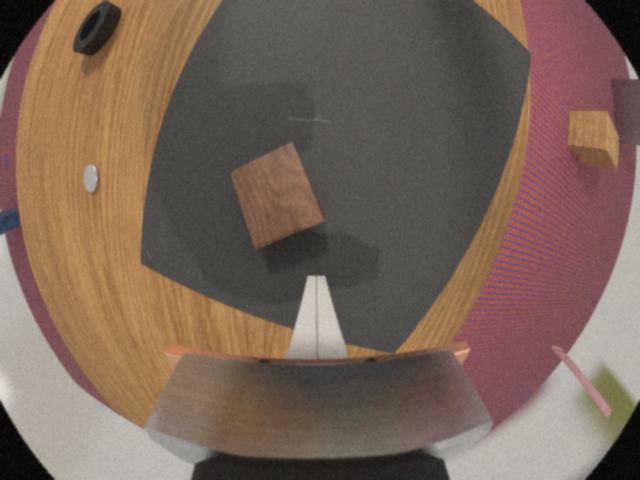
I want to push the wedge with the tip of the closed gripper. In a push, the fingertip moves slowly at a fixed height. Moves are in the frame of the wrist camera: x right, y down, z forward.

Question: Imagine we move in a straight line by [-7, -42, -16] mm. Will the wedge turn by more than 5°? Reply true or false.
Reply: true
